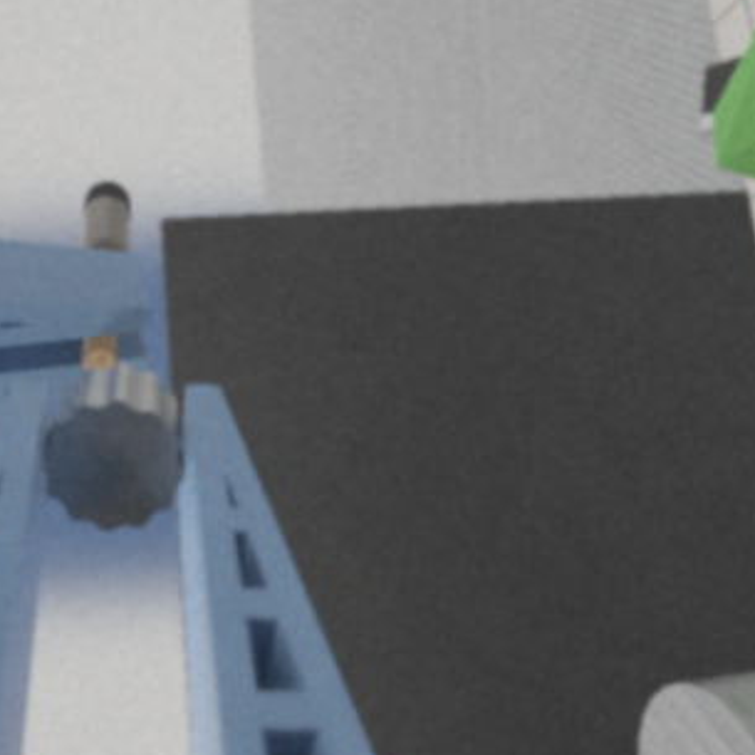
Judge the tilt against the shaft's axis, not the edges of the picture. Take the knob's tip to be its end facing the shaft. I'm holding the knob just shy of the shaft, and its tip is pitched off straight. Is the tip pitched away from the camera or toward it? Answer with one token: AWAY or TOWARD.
AWAY
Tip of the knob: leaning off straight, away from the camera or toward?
Away
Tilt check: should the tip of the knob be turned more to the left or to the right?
left
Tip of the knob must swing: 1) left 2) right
1
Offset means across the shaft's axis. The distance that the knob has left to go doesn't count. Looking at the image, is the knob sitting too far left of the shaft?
No
